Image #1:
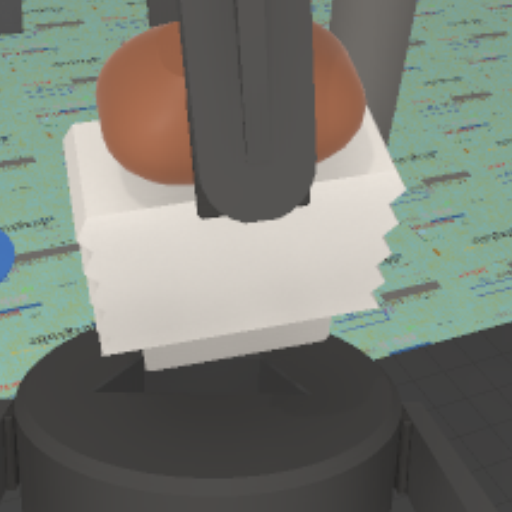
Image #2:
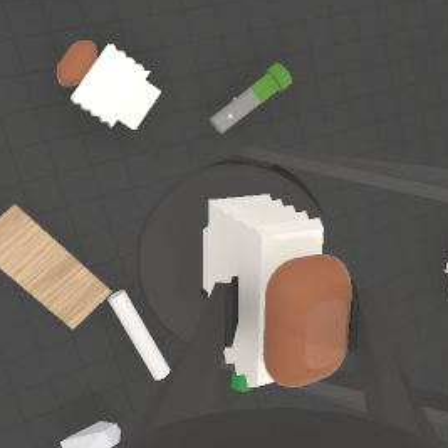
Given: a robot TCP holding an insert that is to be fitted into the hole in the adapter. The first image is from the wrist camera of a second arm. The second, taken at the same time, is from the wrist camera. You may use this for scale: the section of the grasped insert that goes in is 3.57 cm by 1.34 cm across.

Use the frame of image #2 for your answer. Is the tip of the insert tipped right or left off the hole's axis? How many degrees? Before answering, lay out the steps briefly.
Tip at (219, 255)
50 mm back along its center line: (292, 309)
If it were straight, that would be at (198, 293)
The difference has a component of 91.4 px right
At about 3.57 px/mm, that's 91.4 / 3.57 = 25.6 mm
Its rear end leans asin(25.6 / 50) = 31° that way, so its tip points left
=> left, 31°
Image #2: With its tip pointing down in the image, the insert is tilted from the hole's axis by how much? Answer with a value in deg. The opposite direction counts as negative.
-8
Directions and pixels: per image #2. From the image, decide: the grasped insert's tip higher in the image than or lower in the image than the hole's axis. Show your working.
Tip at (219, 255), hole at (227, 267)
Gap along the axis ≈ 8.1 mm
Pushed straight in, it lands at (222, 250)
Its miss has a component of 16.5 px up in the image
Scale that way ≈ 2.66 px/mm
Offset = 16.5 / 2.66 = 6.2 mm
=> higher
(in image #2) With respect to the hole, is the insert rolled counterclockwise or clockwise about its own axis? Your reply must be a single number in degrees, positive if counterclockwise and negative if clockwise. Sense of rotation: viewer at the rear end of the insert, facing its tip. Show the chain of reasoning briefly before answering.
Across its tip, its midline runs from (219, 297) to (220, 211)
Matched to the hole, that would run from (211, 297) to (228, 211)
So it's rolled about 11° counterclockwise
=> 11
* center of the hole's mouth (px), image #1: (201, 372)
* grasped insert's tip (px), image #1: (231, 329)
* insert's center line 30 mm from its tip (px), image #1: (230, 228)
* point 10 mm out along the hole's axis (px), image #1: (201, 326)
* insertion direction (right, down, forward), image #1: [-0.02, 0.93, 0.36]
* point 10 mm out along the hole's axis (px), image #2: (224, 273)
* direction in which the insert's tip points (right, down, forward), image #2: [-0.55, -0.25, 0.80]
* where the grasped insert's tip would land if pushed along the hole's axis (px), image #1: (230, 366)
